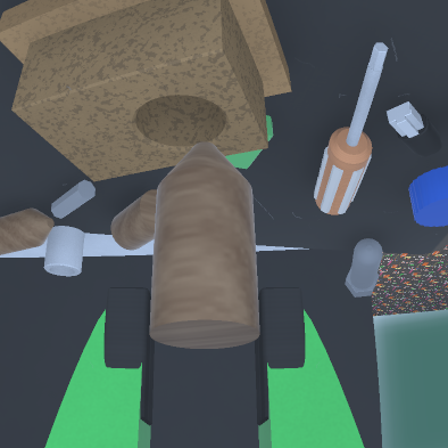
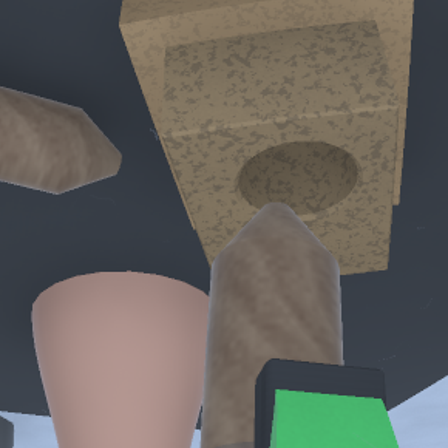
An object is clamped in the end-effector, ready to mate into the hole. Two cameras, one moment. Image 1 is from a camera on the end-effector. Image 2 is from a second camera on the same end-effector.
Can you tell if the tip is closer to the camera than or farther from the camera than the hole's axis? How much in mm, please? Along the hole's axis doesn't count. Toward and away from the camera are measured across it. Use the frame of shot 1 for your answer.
8.7 mm closer
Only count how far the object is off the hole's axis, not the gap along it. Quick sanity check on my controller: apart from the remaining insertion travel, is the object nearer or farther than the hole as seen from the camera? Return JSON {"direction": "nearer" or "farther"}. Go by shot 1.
{"direction": "nearer"}
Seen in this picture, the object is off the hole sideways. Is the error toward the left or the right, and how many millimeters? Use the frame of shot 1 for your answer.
Toward the right, 7.2 mm
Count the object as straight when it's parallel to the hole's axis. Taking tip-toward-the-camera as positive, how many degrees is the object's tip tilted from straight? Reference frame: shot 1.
-5.3 degrees
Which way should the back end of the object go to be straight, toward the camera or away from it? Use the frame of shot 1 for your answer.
Away from the camera, by 5.3°.
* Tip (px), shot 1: (204, 148)
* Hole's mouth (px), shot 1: (180, 125)
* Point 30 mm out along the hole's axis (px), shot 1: (178, 213)
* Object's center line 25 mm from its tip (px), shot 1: (204, 227)
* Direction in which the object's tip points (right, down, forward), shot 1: [0.00, -0.86, 0.50]
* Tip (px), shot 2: (276, 211)
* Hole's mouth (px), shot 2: (298, 184)
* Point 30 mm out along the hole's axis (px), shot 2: (312, 297)
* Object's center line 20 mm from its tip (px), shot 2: (275, 294)
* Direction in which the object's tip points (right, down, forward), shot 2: [0.00, -0.86, 0.50]
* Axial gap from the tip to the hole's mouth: 14.0 mm
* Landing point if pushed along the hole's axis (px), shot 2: (271, 160)
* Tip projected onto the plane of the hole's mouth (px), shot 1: (204, 108)
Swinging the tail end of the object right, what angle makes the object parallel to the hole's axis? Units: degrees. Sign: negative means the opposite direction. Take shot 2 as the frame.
5.1
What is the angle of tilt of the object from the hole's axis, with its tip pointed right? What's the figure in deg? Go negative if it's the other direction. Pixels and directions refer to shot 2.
5.1
